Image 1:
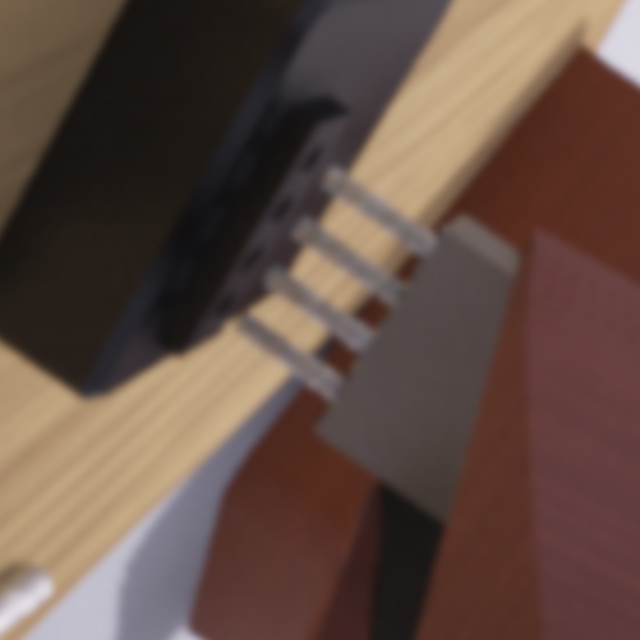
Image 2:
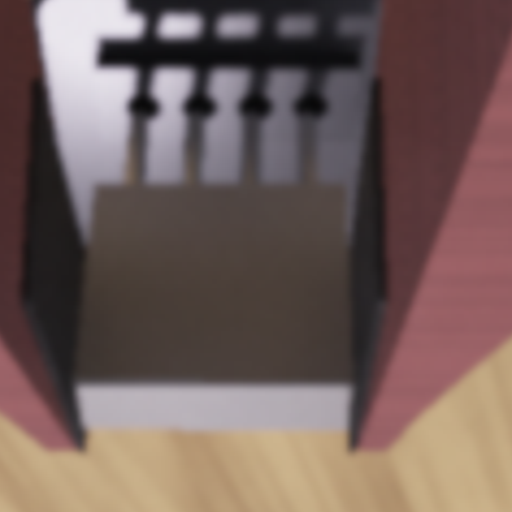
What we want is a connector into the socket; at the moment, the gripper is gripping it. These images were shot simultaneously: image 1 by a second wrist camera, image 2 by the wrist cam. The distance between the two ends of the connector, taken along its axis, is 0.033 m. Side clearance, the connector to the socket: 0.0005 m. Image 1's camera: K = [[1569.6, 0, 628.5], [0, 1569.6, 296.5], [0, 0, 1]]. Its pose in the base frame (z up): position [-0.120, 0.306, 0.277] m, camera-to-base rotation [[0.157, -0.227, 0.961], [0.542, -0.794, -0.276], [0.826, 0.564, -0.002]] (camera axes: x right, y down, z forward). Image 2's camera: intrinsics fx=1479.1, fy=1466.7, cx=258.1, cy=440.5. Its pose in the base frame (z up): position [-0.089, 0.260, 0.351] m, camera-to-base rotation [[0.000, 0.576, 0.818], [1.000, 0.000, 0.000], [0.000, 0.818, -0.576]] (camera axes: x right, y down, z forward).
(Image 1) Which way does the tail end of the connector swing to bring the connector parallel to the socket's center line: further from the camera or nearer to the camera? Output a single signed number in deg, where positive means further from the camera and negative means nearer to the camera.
0
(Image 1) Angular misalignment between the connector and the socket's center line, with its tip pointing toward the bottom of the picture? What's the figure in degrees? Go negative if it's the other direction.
-1
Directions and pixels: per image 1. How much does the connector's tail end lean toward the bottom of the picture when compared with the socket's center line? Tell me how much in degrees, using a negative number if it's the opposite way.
1
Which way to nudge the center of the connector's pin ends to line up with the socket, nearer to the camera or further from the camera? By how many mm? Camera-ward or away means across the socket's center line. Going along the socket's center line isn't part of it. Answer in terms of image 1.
0.3 mm nearer
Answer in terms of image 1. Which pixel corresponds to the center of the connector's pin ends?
x=284, y=249
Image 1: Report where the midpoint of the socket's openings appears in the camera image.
x=267, y=235
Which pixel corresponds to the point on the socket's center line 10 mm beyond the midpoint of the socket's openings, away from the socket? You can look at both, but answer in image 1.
x=366, y=302
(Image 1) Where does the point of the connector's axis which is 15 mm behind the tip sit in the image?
x=430, y=352
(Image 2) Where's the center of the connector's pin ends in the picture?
x=223, y=122
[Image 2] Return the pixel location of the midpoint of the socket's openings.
x=227, y=107
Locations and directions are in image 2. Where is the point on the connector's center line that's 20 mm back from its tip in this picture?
x=218, y=287
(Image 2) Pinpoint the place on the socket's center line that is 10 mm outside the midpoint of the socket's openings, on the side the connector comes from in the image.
x=225, y=185
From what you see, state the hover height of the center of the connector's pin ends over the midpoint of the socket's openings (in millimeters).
1.8
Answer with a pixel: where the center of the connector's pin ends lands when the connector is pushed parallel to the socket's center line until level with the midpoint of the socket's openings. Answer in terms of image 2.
x=223, y=109
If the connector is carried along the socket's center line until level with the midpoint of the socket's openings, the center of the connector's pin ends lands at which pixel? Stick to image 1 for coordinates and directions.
x=266, y=238
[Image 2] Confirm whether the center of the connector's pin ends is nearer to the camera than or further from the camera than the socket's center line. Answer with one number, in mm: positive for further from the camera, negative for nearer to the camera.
0.2
